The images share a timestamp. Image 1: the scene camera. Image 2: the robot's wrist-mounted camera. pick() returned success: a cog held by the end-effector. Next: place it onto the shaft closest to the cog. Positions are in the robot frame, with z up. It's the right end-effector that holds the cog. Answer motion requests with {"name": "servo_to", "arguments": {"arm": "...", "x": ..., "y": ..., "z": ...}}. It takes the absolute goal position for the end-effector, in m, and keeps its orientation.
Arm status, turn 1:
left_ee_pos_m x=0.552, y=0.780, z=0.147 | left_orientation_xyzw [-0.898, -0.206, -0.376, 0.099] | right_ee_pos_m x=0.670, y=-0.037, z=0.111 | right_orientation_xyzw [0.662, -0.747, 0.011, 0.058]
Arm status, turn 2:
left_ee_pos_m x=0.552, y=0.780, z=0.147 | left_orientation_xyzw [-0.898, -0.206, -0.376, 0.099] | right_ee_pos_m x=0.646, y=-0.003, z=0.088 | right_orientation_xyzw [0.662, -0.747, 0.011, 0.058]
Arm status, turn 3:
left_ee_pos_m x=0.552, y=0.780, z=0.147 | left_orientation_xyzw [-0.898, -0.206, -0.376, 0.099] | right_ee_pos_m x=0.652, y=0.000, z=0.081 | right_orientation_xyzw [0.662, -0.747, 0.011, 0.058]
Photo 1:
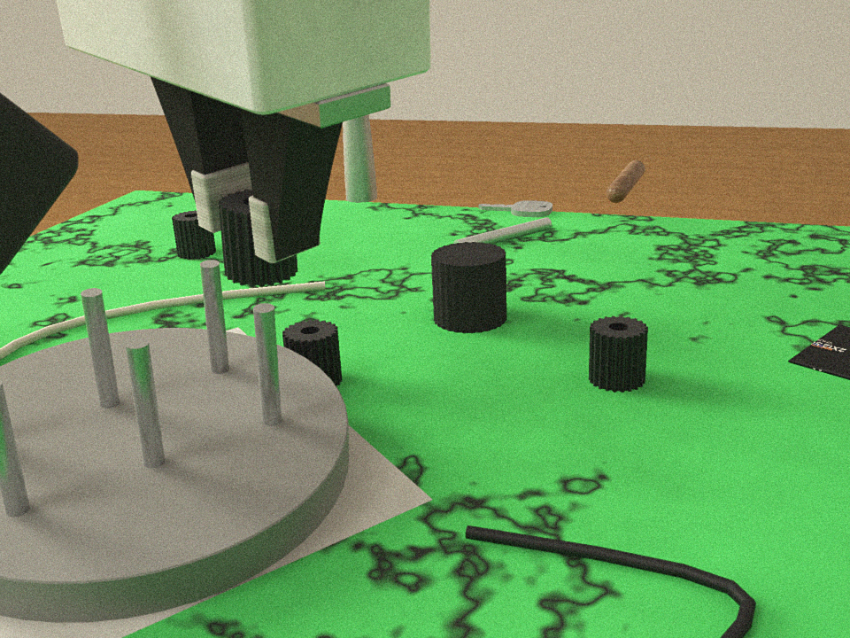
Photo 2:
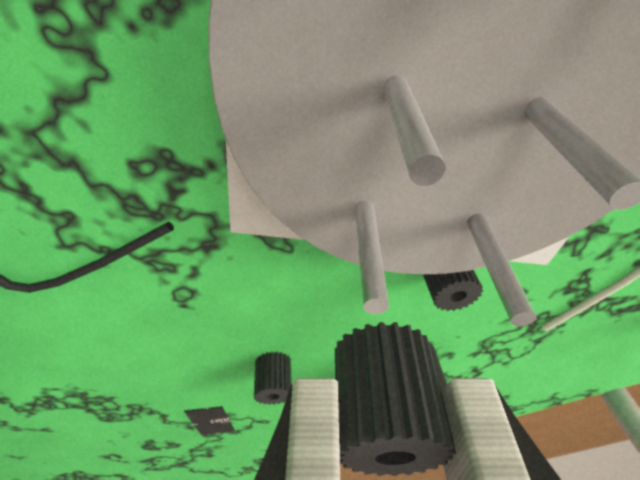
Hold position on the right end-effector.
{"name": "servo_to", "arguments": {"arm": "right", "x": 0.652, "y": 0.000, "z": 0.081}}
